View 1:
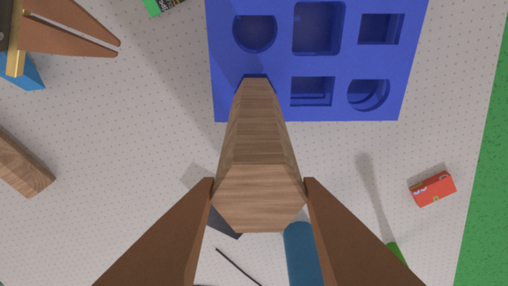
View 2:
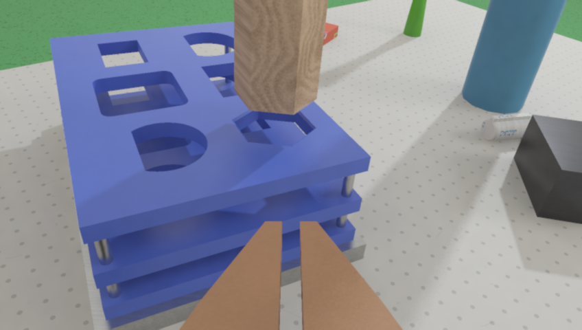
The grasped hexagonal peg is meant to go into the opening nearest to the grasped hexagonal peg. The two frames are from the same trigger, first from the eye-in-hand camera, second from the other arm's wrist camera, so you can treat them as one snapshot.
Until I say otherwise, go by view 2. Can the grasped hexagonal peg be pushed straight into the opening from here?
Yes. It's lined up and straight, so guide it straight in.
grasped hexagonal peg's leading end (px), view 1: (255, 97)
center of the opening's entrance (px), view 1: (255, 92)
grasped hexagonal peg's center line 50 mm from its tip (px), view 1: (256, 118)
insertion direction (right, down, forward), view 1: [-0.02, -0.45, 0.89]
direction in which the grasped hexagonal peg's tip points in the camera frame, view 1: [-0.02, -0.45, 0.89]
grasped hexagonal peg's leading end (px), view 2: (275, 94)
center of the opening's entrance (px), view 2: (273, 123)
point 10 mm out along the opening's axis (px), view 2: (274, 105)
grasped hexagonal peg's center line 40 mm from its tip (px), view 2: (280, 5)
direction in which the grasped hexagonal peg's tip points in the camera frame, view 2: [-0.07, 0.80, 0.59]
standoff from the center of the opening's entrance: 15.5 mm
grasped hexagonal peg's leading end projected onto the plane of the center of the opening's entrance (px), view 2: (273, 124)
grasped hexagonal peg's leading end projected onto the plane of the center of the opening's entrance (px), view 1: (255, 92)

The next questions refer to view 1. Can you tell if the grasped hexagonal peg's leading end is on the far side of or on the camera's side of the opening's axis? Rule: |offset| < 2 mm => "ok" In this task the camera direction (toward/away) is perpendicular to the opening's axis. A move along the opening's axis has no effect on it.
ok
